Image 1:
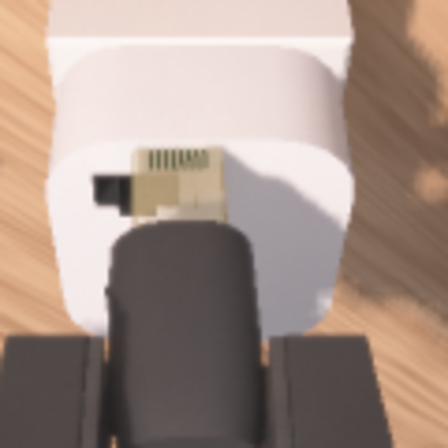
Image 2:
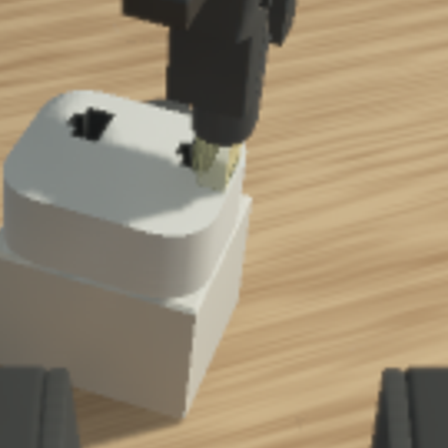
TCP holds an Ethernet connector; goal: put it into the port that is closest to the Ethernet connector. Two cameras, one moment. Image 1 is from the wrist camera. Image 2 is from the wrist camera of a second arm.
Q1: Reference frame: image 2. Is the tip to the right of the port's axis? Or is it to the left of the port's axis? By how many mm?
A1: right, 4.4 mm

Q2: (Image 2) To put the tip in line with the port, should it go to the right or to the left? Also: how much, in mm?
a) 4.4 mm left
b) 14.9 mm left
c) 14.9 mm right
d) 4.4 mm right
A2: a

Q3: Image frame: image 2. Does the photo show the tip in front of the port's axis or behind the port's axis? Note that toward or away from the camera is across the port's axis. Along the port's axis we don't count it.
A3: in front

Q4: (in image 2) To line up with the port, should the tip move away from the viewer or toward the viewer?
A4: away

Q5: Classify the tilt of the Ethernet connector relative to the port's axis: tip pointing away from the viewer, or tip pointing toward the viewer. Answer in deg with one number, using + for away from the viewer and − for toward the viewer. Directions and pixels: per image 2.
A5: 2

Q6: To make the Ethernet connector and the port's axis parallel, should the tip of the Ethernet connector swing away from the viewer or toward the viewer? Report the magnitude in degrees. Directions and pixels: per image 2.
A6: toward, 2°
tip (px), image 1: x=177, y=164
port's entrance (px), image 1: x=136, y=190
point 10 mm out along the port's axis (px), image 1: x=133, y=248
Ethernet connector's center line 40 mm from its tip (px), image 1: x=188, y=435
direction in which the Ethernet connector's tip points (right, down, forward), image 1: [-0.03, -0.77, 0.63]
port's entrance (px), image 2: x=201, y=153
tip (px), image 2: x=218, y=173
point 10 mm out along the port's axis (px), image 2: x=204, y=119
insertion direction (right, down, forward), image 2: [-0.09, 0.76, 0.64]
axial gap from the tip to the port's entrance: 0.4 mm
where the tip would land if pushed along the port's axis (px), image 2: x=217, y=175
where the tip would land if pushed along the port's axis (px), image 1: x=177, y=162

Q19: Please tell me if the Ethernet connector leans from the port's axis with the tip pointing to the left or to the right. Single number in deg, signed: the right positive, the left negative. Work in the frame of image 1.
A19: -2

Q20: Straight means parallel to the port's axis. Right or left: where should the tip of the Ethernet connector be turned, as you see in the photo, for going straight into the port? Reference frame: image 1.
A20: right

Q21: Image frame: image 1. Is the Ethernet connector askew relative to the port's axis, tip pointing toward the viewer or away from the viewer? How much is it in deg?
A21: away, 1°
